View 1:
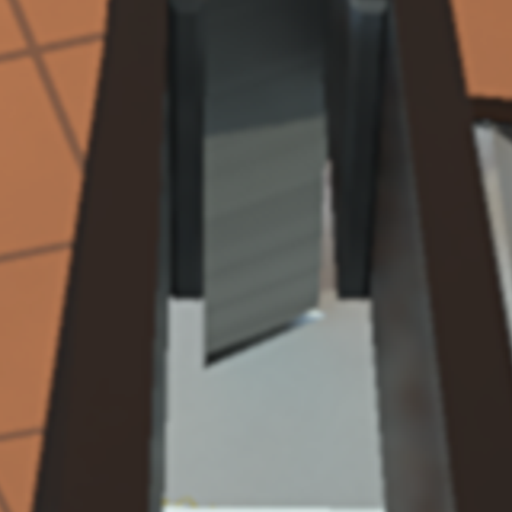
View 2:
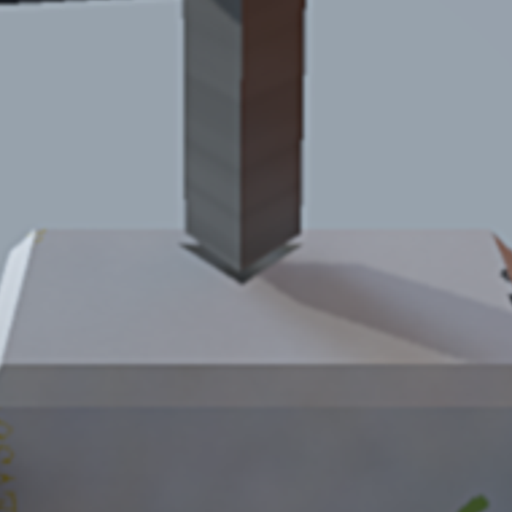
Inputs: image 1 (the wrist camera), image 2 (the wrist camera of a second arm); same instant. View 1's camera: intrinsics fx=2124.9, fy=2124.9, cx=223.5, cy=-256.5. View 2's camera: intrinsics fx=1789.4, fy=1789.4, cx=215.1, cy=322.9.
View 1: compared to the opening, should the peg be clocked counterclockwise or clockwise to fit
counterclockwise

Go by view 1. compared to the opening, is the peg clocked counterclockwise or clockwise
clockwise
